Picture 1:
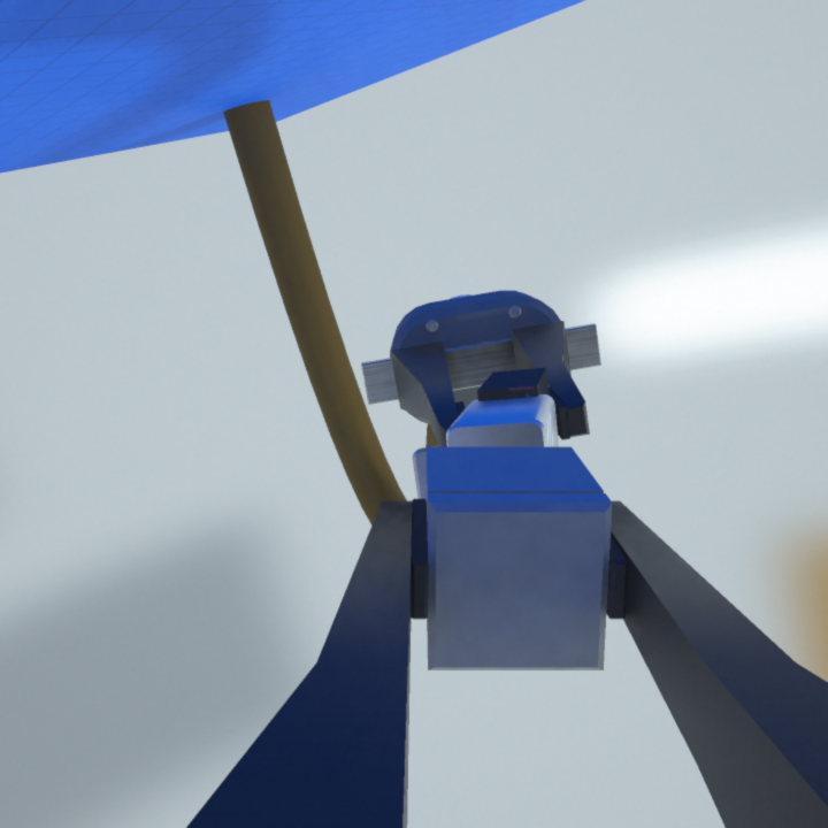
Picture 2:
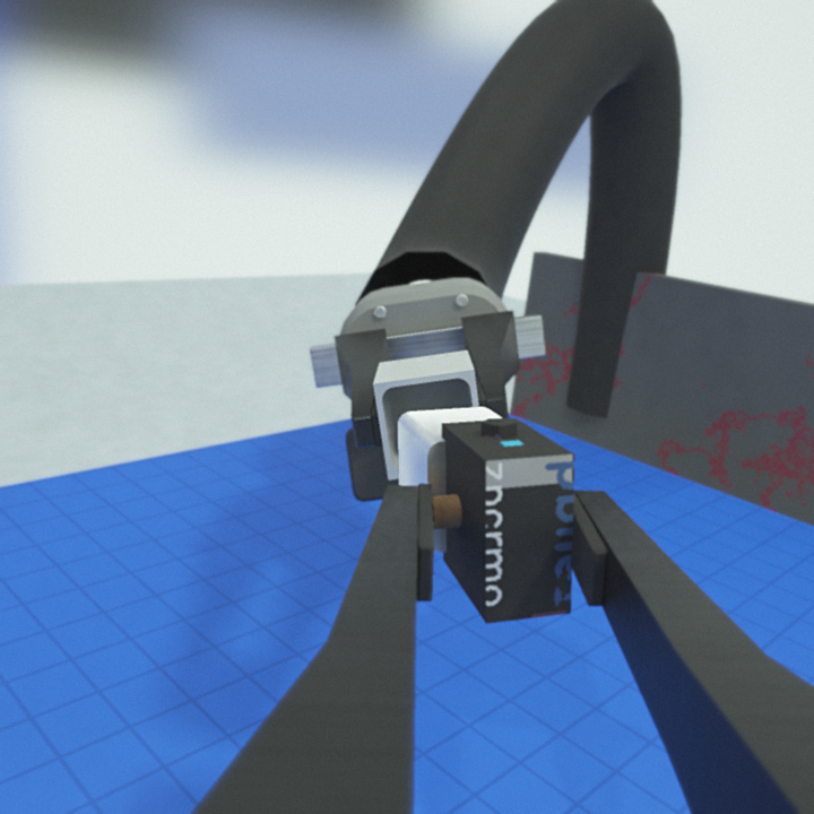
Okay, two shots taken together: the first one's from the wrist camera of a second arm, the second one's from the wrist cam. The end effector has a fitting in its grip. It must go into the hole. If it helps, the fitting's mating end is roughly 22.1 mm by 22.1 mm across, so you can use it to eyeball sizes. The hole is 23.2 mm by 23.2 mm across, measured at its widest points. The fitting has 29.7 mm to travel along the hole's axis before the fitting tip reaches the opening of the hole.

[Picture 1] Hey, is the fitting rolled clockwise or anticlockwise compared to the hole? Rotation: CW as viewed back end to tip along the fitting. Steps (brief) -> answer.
Across its tip, its midline runs from [451, 474] to [546, 468]
Matched to the hole, that would run from [451, 468] to [546, 474]
So it's rolled about 7° clockwise
So: clockwise
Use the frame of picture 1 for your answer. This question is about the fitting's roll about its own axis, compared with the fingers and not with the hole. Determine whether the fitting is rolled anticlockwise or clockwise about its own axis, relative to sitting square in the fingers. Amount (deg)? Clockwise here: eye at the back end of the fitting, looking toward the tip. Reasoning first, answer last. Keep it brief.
Across its tip, its midline runs from [451, 474] to [546, 468]
Square in the fingers, that would run from [452, 476] to [546, 466]
So it's rolled about 3° anticlockwise
So: anticlockwise, 3°
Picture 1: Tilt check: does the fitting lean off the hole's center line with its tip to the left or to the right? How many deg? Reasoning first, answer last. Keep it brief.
Tip at [498, 471]
50 mm back along its center line: [522, 421]
If it were straight, that would be at [481, 422]
The difference has a component of 39.7 px to the right
At about 3.61 px/mm, that's 39.7 / 3.61 = 11.0 mm
Its back end leans asin(11.0 / 50) = 13° that way, so its tip points to the left
So: left, 13°
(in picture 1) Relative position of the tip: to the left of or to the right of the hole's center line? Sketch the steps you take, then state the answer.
Tip at [498, 471], hole at [497, 515]
Gap along the axis ≈ 29.7 mm
Pushed straight in, it lands at [513, 515]
Its miss has a component of 15.7 px to the right
Scale that way ≈ 5.42 px/mm
Offset = 15.7 / 5.42 = 2.9 mm
So: right
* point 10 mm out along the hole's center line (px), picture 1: [492, 499]
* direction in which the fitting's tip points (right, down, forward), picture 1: [-0.23, 0.21, -0.95]
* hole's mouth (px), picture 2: [430, 425]
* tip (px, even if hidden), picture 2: [445, 456]
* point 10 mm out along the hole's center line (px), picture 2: [431, 435]
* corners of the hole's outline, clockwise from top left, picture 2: [380, 388], [468, 376], [480, 461], [393, 473]
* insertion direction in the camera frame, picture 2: [0.01, -0.22, 0.97]
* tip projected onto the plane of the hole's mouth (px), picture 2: [442, 424]
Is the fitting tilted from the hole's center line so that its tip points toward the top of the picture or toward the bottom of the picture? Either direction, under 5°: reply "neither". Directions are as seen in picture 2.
neither
